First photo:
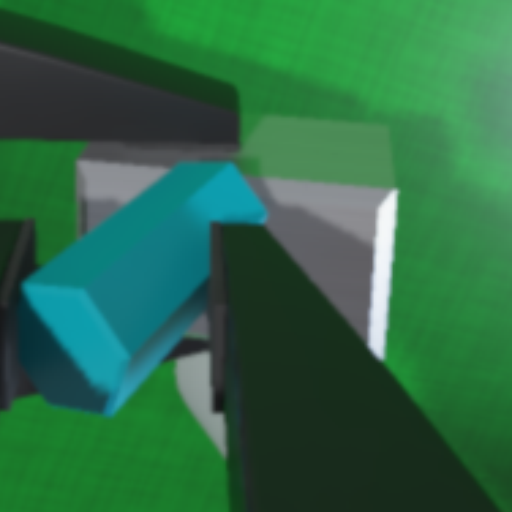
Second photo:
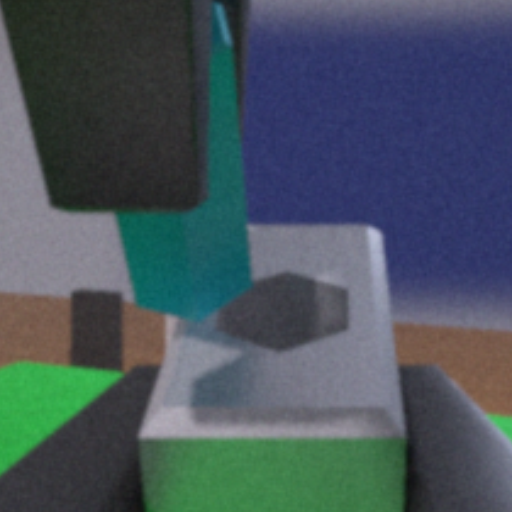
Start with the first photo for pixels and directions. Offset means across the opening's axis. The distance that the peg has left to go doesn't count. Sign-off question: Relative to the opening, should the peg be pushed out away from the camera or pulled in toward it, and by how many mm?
Out away from the camera, 13 mm
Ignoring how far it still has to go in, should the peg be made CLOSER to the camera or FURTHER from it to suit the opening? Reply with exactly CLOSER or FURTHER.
FURTHER
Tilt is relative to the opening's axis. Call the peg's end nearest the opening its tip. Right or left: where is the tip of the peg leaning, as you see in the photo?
right
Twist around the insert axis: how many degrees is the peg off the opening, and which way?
13°, counterclockwise
